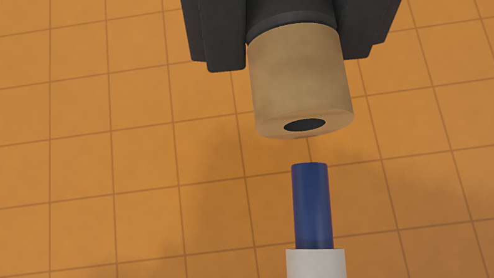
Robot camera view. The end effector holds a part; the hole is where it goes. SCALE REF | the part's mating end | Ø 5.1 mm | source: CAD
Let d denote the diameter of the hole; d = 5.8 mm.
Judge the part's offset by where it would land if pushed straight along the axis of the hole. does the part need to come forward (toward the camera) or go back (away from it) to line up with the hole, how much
forward, 2.6 mm
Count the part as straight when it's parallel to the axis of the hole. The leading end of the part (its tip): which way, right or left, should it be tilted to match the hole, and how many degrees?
Left, 5°
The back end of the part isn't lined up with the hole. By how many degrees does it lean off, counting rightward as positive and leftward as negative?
-5°
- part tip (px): (308, 164)
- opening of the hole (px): (304, 125)
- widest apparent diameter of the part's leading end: 37 px
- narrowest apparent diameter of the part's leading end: 5 px
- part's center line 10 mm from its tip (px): (313, 239)
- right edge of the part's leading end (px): (327, 164)
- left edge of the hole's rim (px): (283, 128)
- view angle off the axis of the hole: 73°
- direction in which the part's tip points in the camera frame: [-0.01, -0.96, 0.27]
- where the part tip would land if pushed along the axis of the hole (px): (303, 130)
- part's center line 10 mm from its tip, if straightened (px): (320, 238)
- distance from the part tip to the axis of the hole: 2.6 mm
